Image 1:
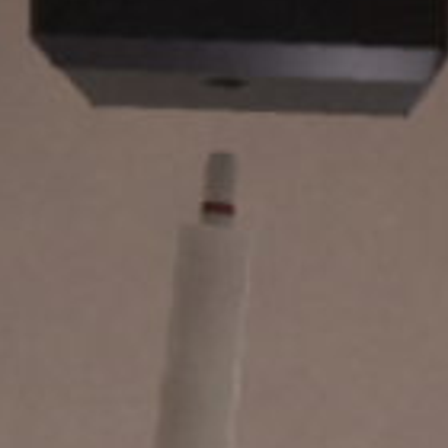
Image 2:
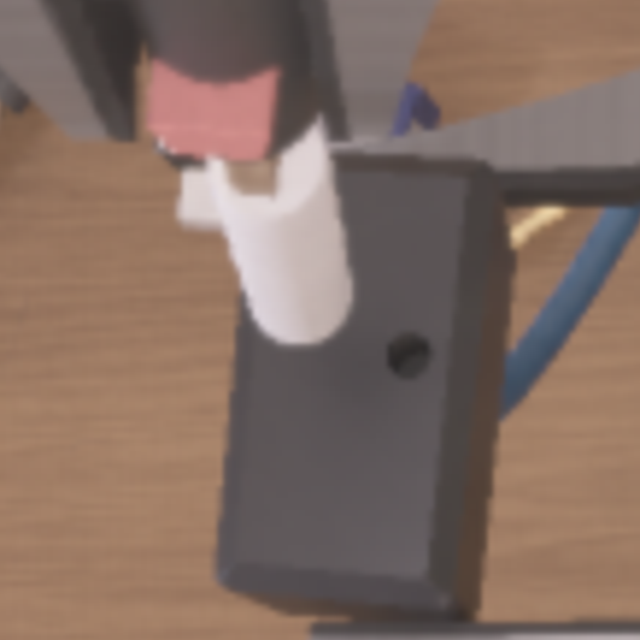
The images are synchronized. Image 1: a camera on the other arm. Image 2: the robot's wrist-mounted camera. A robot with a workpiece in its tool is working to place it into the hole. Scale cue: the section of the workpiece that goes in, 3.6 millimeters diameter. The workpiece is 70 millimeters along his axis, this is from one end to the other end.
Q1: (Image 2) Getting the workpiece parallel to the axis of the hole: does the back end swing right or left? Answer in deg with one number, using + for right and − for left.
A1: -6
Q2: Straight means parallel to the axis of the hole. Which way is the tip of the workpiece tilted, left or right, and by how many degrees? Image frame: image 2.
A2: Left, 6 degrees
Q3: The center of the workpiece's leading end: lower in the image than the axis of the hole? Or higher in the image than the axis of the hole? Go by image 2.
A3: higher
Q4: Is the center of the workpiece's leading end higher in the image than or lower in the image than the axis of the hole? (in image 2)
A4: higher
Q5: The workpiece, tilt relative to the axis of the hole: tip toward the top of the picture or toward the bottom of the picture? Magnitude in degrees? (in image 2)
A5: down, 5 degrees
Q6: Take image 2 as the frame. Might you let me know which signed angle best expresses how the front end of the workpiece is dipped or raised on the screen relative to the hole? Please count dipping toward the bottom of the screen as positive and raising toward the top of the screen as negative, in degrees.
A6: +5°
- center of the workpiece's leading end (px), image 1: (223, 154)
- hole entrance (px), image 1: (226, 82)
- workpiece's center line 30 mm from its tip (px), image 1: (194, 429)
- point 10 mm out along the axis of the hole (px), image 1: (224, 184)
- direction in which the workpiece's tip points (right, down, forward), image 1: [0.10, -0.99, 0.02]
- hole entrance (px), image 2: (408, 355)
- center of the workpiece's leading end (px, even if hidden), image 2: (309, 325)
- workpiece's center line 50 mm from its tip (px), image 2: (238, 52)
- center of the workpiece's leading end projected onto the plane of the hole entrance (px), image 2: (320, 341)
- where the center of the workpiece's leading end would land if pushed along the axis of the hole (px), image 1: (224, 99)
